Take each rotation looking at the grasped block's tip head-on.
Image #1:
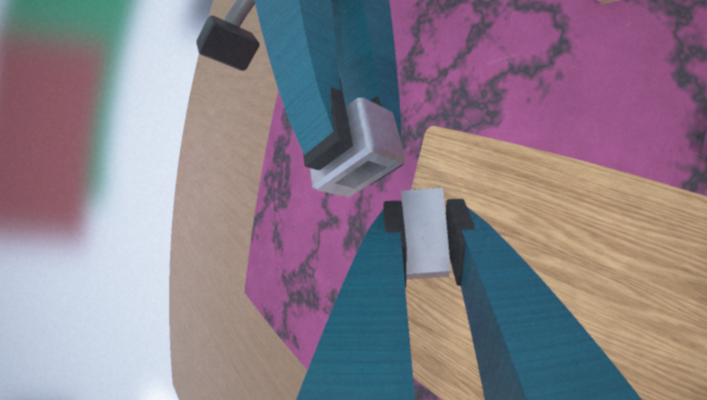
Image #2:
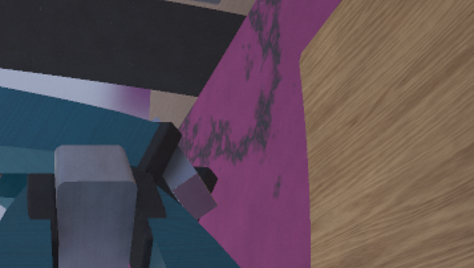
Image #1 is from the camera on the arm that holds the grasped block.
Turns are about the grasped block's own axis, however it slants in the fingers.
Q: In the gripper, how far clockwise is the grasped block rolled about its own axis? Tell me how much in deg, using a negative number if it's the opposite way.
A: +5.7
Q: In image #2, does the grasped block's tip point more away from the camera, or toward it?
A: toward
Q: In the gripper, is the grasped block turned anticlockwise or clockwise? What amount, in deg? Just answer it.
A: clockwise, 5.7 deg
